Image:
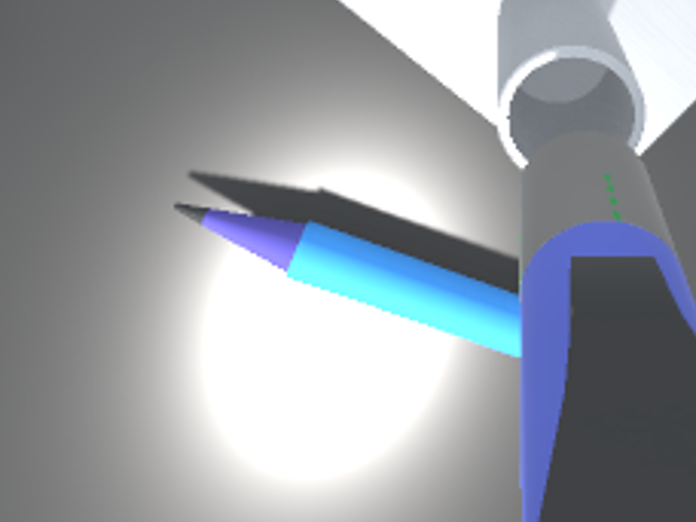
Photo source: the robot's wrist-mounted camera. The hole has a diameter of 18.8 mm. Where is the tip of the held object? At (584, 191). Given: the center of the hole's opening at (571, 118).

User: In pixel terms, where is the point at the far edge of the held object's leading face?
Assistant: (595, 249)

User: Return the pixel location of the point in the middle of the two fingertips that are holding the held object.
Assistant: (606, 383)

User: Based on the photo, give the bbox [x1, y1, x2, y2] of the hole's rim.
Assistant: [507, 57, 634, 176]

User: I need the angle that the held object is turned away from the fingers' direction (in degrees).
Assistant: 3.0°

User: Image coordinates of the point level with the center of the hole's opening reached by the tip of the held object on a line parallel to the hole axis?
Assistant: (578, 165)

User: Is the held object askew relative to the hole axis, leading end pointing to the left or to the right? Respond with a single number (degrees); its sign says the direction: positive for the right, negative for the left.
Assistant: +0.5

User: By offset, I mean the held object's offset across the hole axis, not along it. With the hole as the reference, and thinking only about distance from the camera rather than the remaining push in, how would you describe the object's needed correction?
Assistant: Closer to the camera

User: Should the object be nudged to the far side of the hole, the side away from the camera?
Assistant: No
